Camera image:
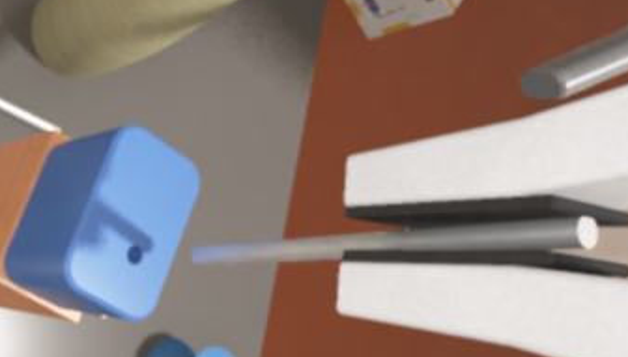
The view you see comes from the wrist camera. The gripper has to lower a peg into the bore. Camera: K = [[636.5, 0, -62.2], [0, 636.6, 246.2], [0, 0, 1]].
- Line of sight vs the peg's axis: 42.9 degrees
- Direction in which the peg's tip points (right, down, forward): [-0.35, 0.06, 0.93]
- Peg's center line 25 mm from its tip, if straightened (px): (294, 257)
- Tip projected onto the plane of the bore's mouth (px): (163, 255)

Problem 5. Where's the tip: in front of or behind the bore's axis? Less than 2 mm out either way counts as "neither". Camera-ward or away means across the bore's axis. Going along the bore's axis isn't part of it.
Behind

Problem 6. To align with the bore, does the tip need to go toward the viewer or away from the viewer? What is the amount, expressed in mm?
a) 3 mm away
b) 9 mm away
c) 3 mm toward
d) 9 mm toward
d
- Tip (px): (199, 256)
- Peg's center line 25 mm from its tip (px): (290, 250)

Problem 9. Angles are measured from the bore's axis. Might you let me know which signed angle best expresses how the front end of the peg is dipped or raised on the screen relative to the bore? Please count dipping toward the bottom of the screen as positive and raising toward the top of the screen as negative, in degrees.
+3.4°
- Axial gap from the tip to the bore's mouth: 12 mm

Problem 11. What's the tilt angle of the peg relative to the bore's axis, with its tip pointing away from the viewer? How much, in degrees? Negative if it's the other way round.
2.2

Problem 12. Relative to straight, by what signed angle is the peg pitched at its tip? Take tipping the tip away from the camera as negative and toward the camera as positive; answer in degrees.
-2.2°
